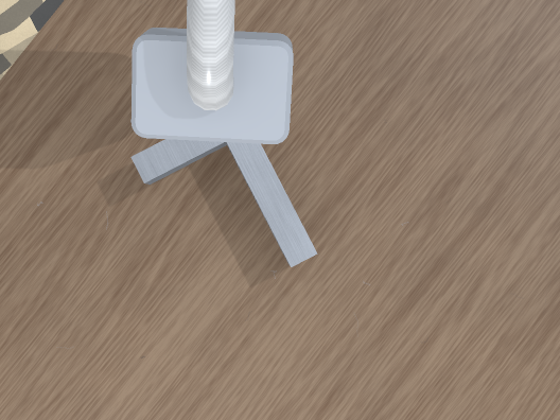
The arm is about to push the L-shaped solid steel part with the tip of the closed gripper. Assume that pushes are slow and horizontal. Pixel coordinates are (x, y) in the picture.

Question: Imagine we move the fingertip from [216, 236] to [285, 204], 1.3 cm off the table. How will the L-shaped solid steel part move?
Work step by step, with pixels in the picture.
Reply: In the picture, it goes mostly right.
The center of mass is at [235, 172].
The push's line passes below the center of mass.
Pushing right, below the center of mass, turns it counterclockwise.
Answer: It slides, and turns counterclockwise by about 25° (seen from above).
